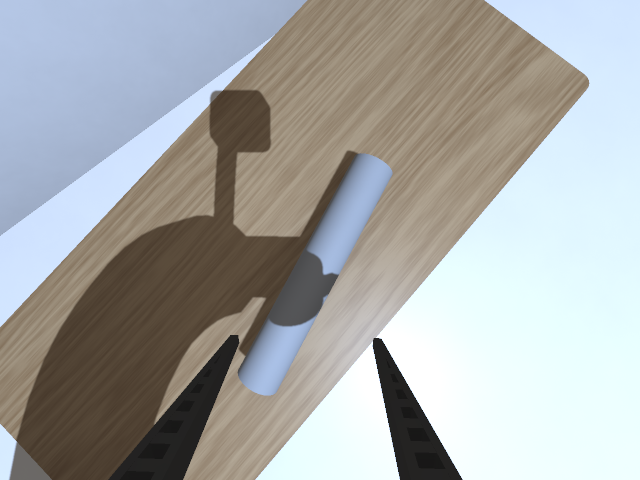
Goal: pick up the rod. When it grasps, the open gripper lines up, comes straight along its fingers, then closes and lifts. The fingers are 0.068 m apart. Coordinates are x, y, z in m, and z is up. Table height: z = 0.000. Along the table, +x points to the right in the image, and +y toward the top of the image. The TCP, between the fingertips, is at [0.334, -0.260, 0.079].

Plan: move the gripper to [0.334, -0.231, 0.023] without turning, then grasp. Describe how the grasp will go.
It slips out of the fingers as they lift.

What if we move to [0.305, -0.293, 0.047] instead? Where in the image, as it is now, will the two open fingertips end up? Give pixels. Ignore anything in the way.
[209, 376] and [317, 379]
